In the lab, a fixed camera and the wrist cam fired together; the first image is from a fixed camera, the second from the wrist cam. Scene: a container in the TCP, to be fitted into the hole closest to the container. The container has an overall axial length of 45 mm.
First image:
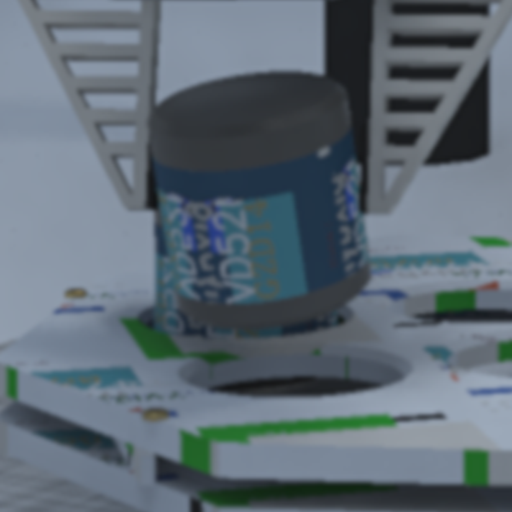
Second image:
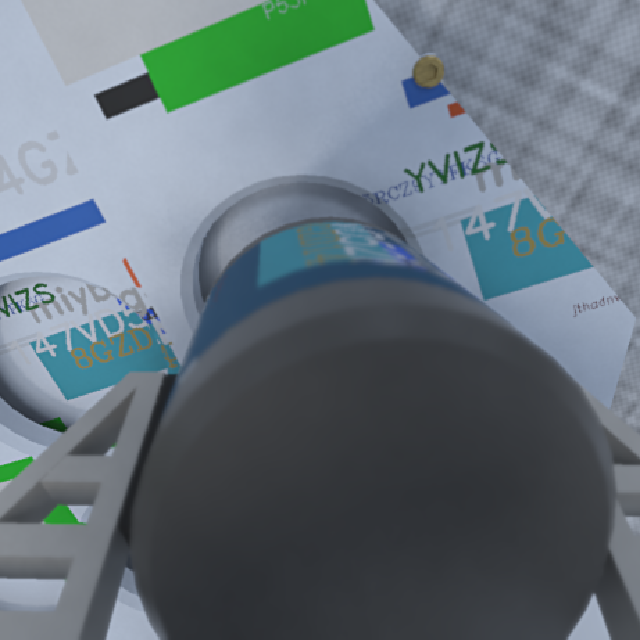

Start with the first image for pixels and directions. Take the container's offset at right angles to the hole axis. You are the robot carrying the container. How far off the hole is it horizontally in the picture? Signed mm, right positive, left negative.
-4 mm

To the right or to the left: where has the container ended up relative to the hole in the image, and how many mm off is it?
To the left, 4 mm

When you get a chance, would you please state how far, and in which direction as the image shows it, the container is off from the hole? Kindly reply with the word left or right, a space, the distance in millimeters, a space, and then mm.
left 4 mm

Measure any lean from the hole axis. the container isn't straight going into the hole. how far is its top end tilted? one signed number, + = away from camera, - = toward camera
-8°

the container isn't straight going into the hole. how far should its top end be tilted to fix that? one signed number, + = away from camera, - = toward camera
+8°

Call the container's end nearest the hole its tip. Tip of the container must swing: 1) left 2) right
1

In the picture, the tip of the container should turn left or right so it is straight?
left

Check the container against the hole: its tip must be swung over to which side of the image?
Left
